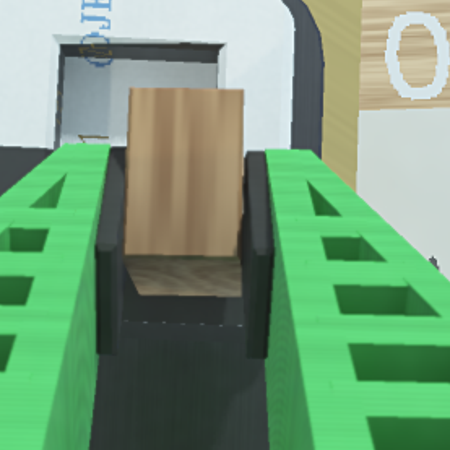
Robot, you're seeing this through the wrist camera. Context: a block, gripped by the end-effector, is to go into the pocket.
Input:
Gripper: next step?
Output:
Tilt the block's tail end 3° right and 8° down in the image, pivoting on its lower end. Move the block 7 mm left and 8 mm up in the image. Then slide it straight in.
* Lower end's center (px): [192, 221]
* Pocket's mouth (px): [133, 149]
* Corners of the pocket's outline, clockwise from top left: [58, 41], [219, 49], [210, 259], [46, 252]
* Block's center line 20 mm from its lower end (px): [184, 173]
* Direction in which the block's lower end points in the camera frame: [0.03, 0.24, 0.97]
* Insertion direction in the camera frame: [-0.02, 0.10, 0.99]

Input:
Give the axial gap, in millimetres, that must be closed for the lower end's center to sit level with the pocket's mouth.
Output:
Can't tell exactly when looking along the axis: roughly 0 to 7 mm. A look from the side would help.
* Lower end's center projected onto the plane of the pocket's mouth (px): [192, 222]
